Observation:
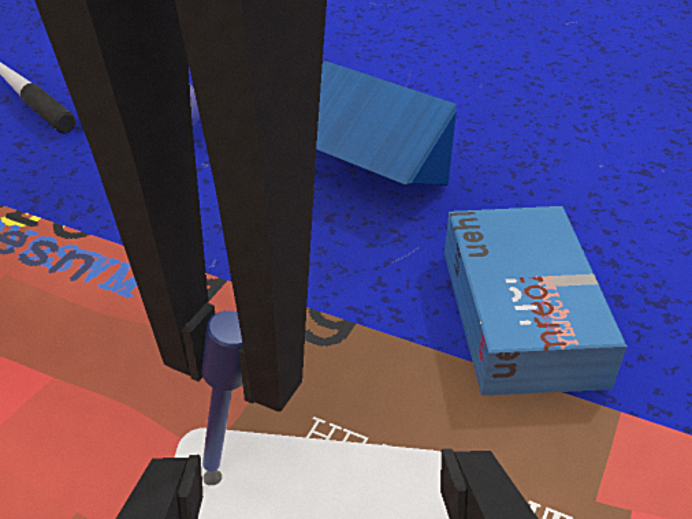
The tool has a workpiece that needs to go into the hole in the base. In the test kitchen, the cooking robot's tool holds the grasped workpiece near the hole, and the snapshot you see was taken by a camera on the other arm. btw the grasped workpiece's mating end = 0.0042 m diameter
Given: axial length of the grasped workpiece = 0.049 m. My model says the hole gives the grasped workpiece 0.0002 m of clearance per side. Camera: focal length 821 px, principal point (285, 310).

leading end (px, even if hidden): (211, 464)
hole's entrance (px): (212, 477)
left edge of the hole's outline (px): (202, 479)
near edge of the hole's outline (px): (213, 485)
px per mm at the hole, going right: 4.4
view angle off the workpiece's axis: 31°
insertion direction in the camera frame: [0.04, 0.73, 0.68]
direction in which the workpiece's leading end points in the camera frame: [-0.14, 0.66, 0.74]
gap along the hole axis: 0.0033 m
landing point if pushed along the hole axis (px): (212, 473)
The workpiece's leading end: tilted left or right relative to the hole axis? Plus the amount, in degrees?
10° left
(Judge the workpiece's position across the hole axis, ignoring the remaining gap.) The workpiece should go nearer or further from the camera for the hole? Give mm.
Nearer, 1.2 mm.
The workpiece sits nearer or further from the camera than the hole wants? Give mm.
Further, 1.2 mm.
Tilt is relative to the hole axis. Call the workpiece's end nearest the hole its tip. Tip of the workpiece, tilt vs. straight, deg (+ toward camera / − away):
-7°
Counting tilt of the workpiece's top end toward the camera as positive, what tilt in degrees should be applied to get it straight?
-7°
